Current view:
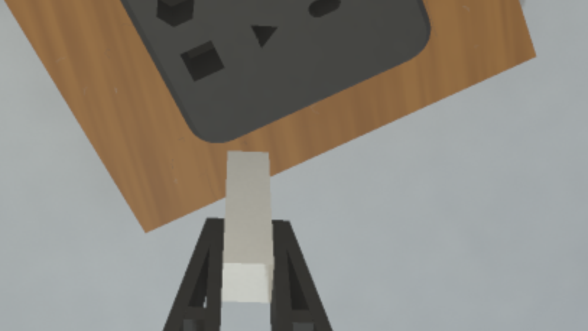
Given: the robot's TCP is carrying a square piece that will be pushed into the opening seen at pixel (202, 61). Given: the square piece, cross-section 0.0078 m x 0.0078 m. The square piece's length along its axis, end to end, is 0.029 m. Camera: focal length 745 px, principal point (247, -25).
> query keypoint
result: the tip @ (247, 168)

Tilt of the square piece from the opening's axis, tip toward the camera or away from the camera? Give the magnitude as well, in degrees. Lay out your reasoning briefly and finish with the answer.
If it were straight, the square piece would be seen about 35° from end-on
It's seen about 37° from end-on
Its rear end leans 37 - 35 = 2° away from the camera, so its tip points toward the camera
Answer: toward, 2°
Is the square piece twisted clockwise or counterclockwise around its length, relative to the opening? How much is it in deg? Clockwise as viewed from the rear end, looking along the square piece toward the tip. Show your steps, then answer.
Across its tip, its midline runs from (226, 167) to (267, 169)
Matched to the opening, that would run from (228, 175) to (266, 162)
So it's rolled about 25° clockwise
Answer: clockwise, 25°
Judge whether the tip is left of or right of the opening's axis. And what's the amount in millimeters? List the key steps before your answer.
Tip at (247, 168), opening at (202, 61)
Gap along the axis ≈ 42.1 mm
Pushed straight in, it lands at (223, 69)
Its miss has a component of 18.5 px right
Scale that way ≈ 4.14 px/mm
Offset = 18.5 / 4.14 = 4.5 mm
Answer: right, 4.5 mm
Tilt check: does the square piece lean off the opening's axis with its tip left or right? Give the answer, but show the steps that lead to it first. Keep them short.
Tip at (247, 168)
20 mm back along its center line: (247, 243)
If it were straight, that would be at (264, 237)
The difference has a component of 17.6 px left
At about 6.05 px/mm, that's 17.6 / 6.05 = 2.9 mm
Its rear end leans asin(2.9 / 20) = 8° that way, so its tip points right
Answer: right
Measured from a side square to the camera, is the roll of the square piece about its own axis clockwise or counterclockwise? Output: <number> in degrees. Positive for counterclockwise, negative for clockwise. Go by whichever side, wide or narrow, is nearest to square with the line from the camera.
-2
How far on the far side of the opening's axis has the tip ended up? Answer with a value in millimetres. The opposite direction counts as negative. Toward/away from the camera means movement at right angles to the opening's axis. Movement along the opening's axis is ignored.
3.4
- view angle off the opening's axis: 26°
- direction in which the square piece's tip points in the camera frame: [0.00, -0.38, 0.92]
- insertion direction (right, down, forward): [-0.14, -0.33, 0.93]
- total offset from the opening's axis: 5.6 mm
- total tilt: 9°
